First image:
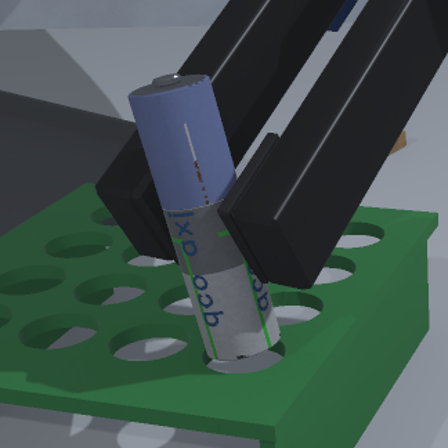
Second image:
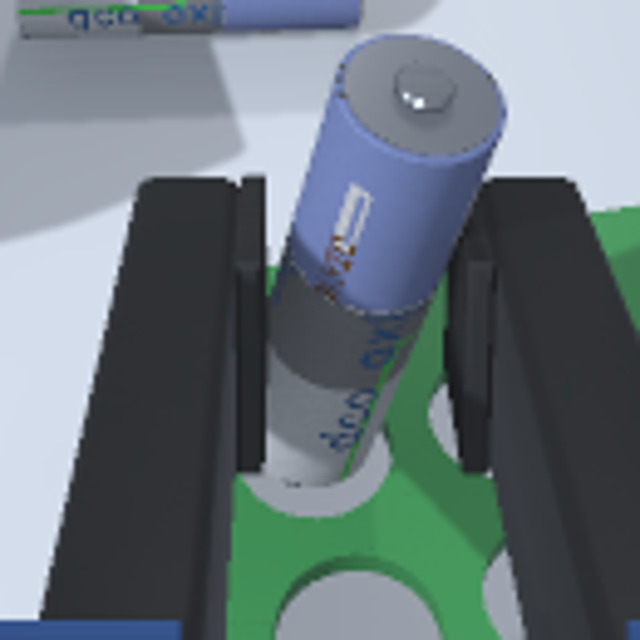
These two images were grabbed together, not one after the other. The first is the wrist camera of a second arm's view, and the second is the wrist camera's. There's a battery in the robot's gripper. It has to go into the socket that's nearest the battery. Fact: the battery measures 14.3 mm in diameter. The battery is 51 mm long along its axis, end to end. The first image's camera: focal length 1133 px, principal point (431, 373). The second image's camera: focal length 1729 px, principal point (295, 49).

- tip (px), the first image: (244, 345)
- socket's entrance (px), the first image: (244, 353)
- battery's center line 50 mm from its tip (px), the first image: (167, 84)
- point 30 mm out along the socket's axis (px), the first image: (226, 206)
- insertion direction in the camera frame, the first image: [0.02, 0.87, 0.49]
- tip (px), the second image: (303, 426)
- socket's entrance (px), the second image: (313, 446)
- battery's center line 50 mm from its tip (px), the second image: (422, 93)
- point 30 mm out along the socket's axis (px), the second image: (316, 268)
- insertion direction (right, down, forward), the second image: [0.00, 0.69, 0.72]
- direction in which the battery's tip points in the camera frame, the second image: [-0.19, 0.69, 0.70]
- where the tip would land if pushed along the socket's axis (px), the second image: (303, 439)
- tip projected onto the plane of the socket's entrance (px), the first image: (245, 356)

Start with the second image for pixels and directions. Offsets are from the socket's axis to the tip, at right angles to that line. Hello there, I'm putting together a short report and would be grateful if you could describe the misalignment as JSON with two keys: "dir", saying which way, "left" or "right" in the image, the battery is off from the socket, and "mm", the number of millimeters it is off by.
{"dir": "left", "mm": 1.1}

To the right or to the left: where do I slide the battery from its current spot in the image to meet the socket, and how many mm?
To the right, 1.1 mm

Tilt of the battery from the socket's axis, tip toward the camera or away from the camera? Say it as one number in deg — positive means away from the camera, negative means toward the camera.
-0.9

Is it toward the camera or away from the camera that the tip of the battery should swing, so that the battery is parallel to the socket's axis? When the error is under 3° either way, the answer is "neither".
neither

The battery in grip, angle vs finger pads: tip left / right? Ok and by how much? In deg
left, 10.9°

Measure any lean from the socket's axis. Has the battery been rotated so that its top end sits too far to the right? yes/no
yes

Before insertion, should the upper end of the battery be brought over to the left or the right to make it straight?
left

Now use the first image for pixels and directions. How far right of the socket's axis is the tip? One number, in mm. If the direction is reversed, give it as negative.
+0.3
